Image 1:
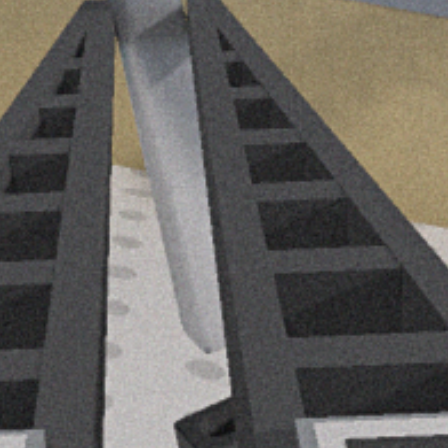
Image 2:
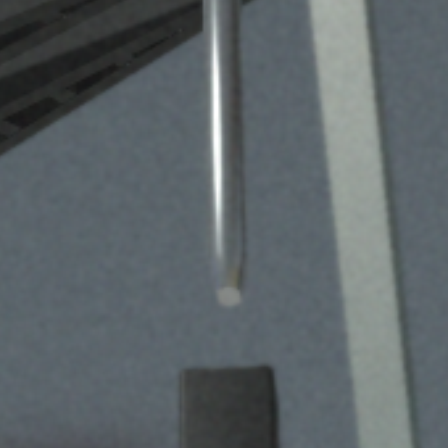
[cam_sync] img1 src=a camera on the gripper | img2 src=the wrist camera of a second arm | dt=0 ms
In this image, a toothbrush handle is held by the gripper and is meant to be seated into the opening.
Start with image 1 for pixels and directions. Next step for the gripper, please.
It's lined up and straight, so slide it straight in.
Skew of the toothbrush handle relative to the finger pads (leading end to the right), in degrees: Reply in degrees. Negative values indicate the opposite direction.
9.6
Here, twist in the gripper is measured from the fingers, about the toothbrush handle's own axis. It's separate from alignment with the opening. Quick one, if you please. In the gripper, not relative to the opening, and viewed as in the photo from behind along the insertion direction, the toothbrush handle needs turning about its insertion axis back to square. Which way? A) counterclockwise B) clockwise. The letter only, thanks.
B
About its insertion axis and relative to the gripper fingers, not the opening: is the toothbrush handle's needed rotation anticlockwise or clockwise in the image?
clockwise
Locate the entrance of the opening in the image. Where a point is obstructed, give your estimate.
[237, 415]
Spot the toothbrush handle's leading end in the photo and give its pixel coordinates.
[221, 343]
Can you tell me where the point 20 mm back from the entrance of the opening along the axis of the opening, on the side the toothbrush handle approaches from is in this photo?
[210, 289]
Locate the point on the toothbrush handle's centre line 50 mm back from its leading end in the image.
[147, 9]
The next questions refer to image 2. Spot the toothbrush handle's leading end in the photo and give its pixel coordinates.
[229, 296]
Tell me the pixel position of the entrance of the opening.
[230, 386]
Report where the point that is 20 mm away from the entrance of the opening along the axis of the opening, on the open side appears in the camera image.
[228, 233]
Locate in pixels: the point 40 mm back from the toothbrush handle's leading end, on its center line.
[222, 10]
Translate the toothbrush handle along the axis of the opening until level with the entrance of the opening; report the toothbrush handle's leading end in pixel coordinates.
[230, 387]
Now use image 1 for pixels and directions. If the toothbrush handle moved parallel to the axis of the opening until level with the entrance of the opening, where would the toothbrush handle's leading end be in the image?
[236, 416]
